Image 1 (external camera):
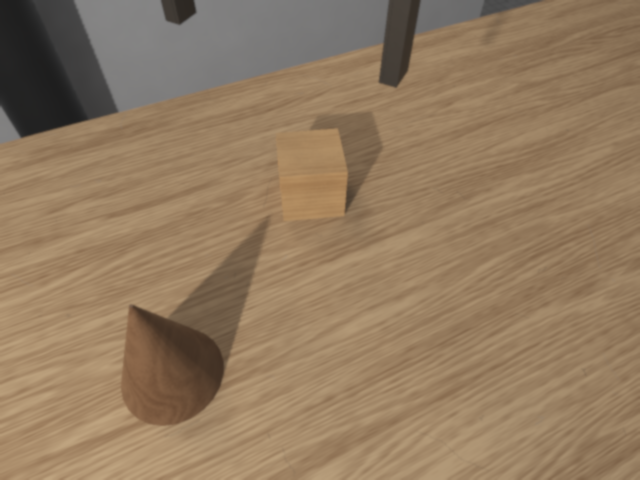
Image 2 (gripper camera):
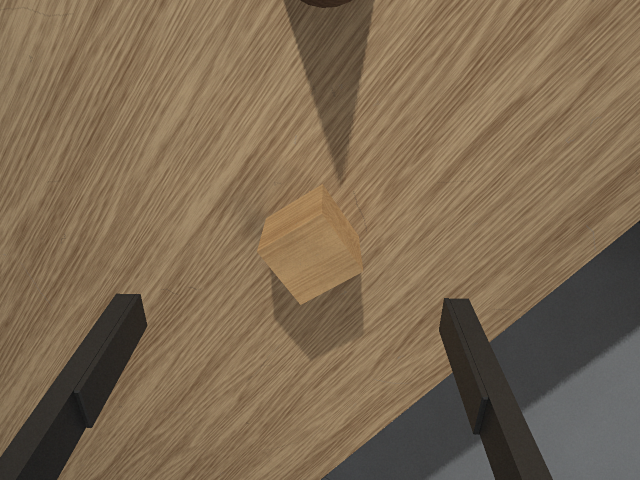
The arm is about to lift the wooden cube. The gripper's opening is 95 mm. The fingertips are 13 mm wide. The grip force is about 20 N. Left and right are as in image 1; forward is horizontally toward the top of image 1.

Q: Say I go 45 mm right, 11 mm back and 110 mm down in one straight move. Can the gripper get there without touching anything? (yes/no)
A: no
